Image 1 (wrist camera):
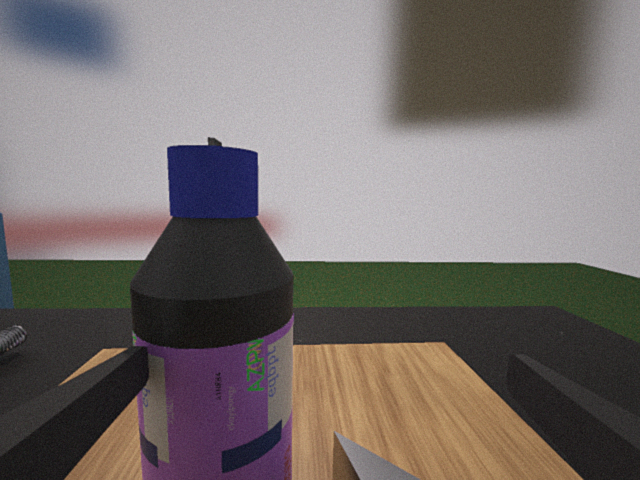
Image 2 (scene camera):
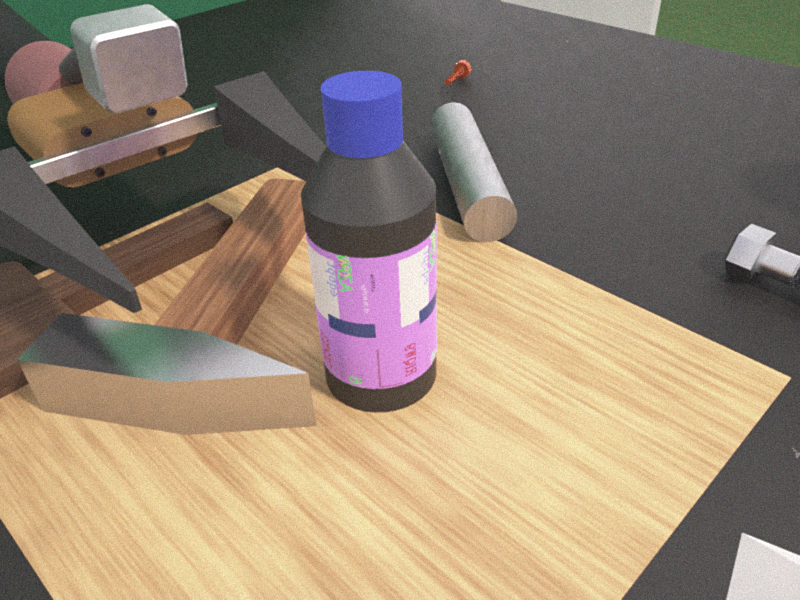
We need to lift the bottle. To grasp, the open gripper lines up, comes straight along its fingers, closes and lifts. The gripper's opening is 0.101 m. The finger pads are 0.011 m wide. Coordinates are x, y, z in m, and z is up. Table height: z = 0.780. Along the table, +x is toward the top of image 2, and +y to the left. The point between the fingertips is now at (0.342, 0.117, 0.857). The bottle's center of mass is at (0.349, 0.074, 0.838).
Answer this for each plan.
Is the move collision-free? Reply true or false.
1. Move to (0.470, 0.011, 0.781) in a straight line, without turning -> false
